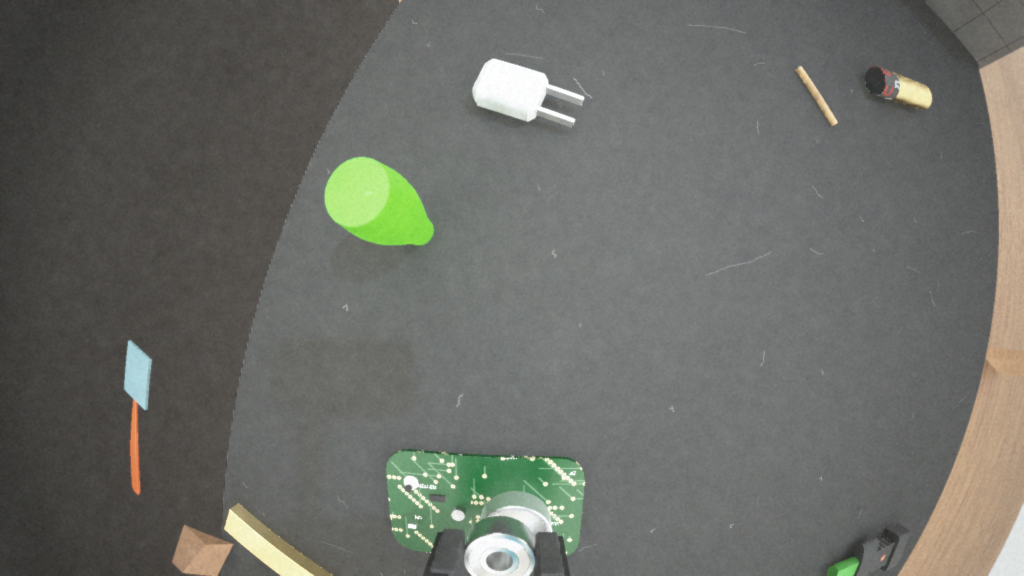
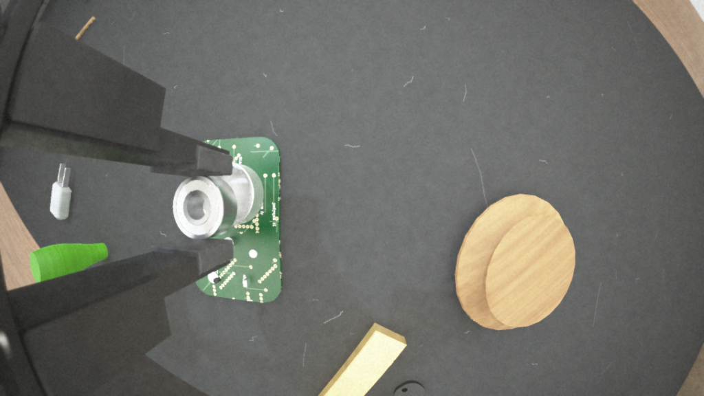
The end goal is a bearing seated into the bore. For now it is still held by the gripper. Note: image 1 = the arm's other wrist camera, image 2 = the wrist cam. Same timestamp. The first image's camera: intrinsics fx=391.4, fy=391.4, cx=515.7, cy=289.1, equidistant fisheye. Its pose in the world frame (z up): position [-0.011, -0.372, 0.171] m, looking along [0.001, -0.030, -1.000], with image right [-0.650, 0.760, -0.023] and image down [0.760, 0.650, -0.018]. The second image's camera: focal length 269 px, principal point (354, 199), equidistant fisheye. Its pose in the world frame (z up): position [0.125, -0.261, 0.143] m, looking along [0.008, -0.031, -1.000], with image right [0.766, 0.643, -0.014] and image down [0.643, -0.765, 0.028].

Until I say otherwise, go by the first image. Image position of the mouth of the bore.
(514, 536)
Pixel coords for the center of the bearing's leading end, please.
(500, 542)
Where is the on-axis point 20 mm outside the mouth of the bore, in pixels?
(513, 563)
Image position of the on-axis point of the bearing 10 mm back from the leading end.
(499, 555)
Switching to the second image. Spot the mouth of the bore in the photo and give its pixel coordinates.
(224, 194)
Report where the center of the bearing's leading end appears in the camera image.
(212, 206)
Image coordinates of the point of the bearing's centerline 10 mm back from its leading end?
(201, 207)
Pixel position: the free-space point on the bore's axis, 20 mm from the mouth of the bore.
(203, 195)
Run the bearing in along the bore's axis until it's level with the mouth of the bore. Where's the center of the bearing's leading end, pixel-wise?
(220, 205)
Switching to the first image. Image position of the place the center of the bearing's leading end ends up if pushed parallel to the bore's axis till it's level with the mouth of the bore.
(501, 532)
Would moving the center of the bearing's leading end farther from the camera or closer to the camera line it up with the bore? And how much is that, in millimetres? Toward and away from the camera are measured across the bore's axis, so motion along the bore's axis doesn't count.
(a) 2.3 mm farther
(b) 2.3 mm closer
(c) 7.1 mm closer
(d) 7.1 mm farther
a
